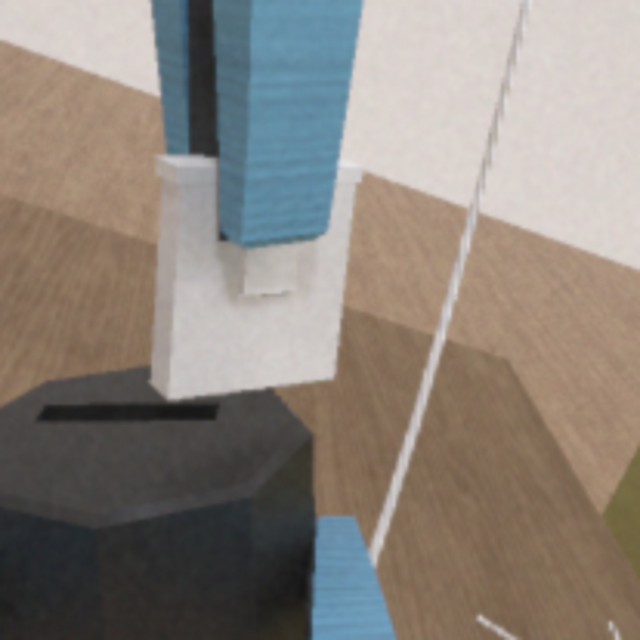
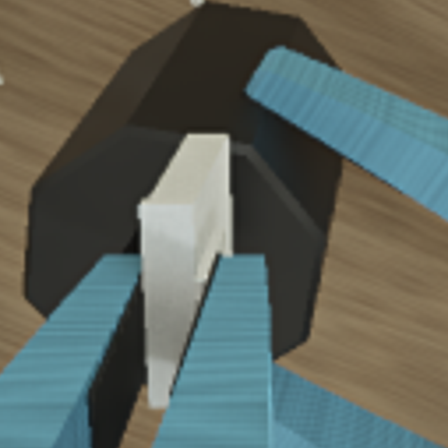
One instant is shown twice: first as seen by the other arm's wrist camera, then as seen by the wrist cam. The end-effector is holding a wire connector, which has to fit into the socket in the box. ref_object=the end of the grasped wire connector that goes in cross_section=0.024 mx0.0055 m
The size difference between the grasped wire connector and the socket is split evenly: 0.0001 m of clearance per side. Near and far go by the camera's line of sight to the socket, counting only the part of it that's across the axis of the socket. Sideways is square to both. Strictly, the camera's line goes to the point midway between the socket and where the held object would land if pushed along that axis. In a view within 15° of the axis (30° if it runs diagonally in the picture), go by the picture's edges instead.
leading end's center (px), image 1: (245, 383)
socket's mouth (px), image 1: (128, 412)
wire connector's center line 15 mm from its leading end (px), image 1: (254, 272)
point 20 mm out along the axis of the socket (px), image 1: (117, 271)
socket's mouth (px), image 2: (138, 263)
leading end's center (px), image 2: (211, 214)
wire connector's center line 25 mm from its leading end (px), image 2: (177, 292)
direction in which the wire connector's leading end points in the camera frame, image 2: [-0.03, -0.22, 0.98]
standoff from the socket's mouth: 6 mm
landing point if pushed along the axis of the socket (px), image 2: (219, 194)
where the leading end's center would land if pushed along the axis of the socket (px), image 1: (246, 425)
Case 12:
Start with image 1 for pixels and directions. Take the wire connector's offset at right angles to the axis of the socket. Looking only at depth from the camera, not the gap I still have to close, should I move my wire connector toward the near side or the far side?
Toward the far side.
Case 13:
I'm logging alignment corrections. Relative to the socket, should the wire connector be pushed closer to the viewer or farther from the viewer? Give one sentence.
It should be pushed farther from the viewer.
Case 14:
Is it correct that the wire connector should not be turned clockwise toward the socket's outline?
No
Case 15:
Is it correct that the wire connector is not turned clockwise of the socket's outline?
Yes
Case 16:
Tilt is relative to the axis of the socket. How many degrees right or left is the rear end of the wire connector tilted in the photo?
7° right.
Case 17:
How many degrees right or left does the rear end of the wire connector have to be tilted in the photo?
7° left.
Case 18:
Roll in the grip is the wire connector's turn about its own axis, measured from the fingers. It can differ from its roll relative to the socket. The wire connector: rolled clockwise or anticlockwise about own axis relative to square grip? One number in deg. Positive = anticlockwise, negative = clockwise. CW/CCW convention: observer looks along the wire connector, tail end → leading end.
0
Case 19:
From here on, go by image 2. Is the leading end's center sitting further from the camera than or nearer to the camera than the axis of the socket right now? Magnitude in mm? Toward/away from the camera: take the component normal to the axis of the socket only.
nearer, 16 mm
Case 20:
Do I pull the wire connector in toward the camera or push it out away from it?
Push it out away from the camera, 16 mm.
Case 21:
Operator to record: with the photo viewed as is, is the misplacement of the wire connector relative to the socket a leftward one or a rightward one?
Rightward
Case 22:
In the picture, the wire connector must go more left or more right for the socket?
More left
